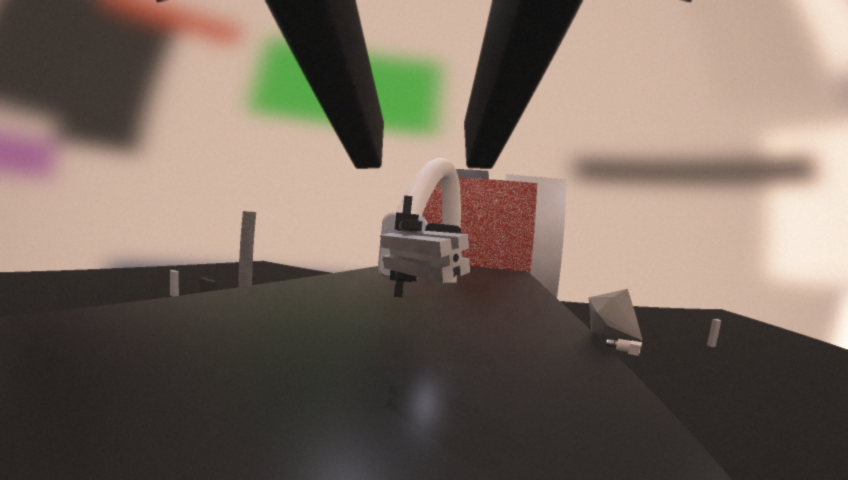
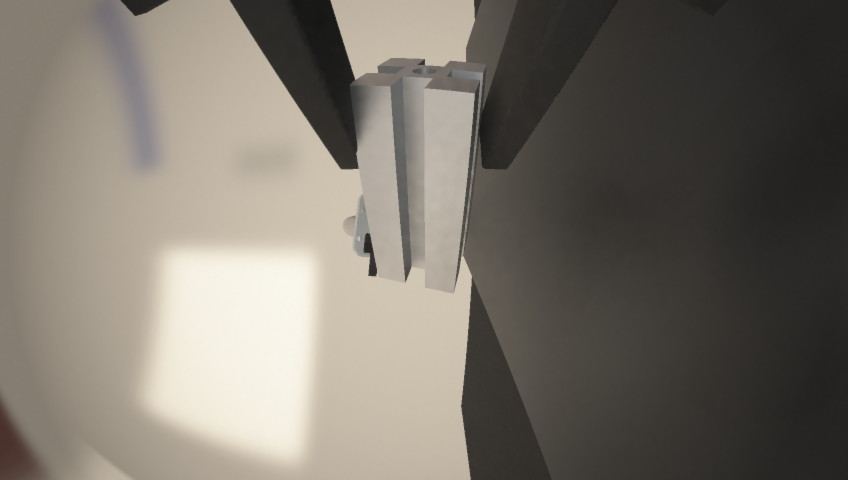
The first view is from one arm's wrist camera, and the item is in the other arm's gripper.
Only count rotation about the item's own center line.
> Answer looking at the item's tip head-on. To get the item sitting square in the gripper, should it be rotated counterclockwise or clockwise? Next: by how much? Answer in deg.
Clockwise, 15 degrees
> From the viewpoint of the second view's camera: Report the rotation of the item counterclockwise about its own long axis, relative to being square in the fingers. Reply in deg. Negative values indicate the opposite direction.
-15
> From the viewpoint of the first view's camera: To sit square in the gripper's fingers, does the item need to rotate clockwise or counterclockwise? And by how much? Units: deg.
Clockwise, 15 degrees
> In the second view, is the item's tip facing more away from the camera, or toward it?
Away
